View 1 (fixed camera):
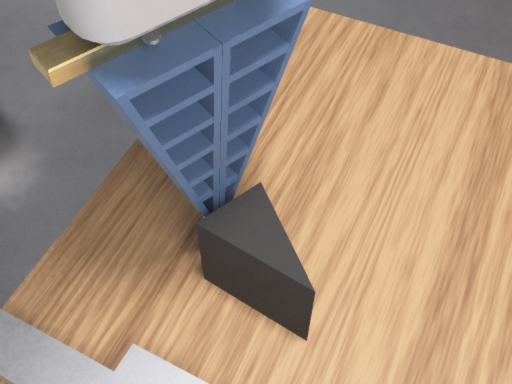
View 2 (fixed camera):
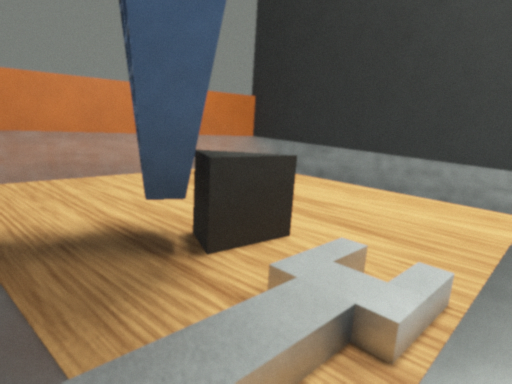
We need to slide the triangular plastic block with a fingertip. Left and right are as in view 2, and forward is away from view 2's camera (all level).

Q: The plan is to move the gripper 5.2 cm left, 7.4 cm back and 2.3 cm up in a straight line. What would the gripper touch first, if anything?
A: Nothing
